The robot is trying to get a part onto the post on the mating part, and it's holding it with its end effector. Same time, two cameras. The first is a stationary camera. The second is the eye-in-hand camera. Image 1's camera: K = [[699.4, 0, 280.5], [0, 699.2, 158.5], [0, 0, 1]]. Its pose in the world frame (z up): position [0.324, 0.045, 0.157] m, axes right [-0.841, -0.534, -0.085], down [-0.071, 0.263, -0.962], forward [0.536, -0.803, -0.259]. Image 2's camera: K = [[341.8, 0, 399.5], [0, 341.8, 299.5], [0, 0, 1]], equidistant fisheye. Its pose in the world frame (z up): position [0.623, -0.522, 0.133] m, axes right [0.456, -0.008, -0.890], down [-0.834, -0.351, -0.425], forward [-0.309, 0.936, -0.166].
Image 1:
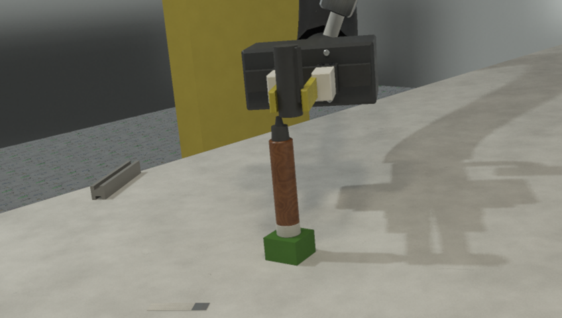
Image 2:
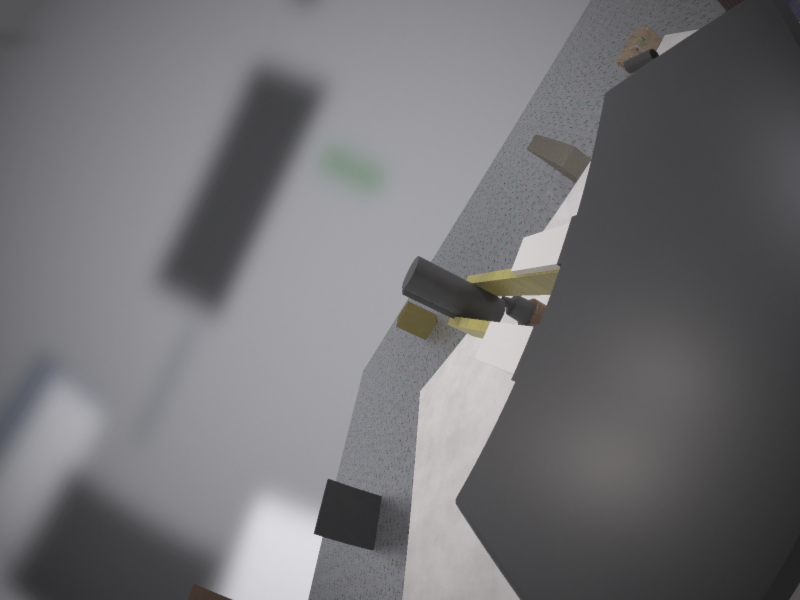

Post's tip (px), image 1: x=278, y=116
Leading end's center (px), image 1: x=291, y=115
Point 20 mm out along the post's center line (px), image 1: x=276, y=88
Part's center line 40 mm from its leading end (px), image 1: x=286, y=59
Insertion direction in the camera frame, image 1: [0.08, 0.96, 0.26]
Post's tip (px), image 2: x=502, y=299
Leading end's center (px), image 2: x=495, y=314
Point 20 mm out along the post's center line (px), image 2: x=470, y=282
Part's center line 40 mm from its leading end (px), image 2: x=427, y=280
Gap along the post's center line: 0 mm
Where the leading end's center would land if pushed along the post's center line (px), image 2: x=496, y=315
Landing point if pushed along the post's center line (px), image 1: x=291, y=115

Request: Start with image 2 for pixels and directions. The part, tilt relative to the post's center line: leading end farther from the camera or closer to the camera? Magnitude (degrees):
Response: 0.0°

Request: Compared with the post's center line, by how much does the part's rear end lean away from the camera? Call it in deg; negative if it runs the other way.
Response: 0.0

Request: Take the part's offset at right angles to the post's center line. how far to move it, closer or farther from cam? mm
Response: farther, 2 mm

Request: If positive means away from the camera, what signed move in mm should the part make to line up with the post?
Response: +2 mm

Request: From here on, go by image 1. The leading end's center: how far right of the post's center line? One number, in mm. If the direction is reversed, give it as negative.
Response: 9

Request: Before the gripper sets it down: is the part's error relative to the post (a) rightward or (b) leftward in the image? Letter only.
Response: a
